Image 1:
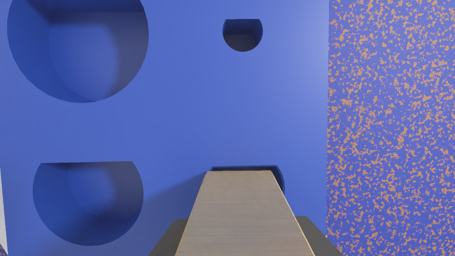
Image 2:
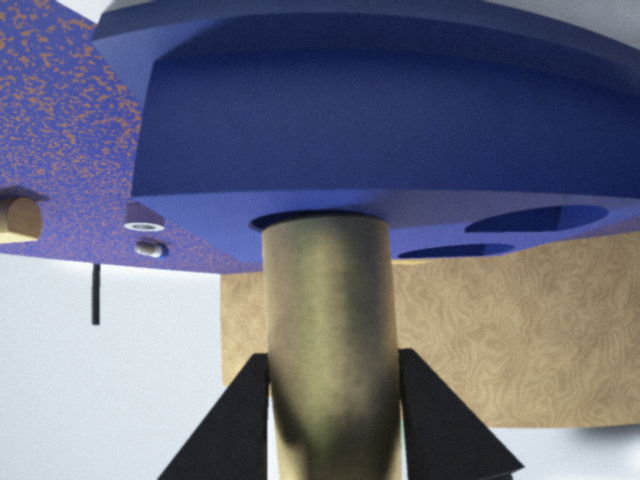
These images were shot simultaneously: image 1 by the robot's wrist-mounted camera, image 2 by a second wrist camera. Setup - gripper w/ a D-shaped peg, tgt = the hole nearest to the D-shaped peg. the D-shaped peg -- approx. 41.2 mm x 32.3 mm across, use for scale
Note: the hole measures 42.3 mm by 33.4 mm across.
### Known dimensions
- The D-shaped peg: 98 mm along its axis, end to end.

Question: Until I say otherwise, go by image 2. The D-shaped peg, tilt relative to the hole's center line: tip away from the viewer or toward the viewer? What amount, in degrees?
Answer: 1 degree away
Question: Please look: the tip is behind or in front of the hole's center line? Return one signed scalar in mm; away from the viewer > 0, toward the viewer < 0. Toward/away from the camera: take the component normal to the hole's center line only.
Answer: -0.6
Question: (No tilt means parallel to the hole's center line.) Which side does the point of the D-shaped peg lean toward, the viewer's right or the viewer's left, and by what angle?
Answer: The viewer's left, 2°
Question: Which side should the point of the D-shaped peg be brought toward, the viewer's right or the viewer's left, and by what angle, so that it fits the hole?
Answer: The viewer's right, 2°
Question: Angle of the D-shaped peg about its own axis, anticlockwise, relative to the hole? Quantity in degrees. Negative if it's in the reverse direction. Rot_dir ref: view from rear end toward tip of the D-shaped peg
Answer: 0
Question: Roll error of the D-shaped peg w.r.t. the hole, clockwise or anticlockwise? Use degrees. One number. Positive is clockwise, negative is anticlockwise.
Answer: 0
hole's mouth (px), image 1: [244, 189]
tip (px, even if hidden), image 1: [239, 191]
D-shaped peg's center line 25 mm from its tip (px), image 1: [240, 209]
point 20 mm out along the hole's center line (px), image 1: [248, 202]
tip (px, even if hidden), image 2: [324, 228]
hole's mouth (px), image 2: [315, 225]
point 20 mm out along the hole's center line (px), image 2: [316, 286]
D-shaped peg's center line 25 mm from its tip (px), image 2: [330, 305]
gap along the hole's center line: 1.0 mm
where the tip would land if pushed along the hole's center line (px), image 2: [324, 225]
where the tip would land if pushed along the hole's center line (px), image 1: [239, 190]
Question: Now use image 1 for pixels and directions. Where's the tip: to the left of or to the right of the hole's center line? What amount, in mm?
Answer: 3.1 mm left
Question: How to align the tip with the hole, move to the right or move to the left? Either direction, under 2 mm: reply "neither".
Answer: right
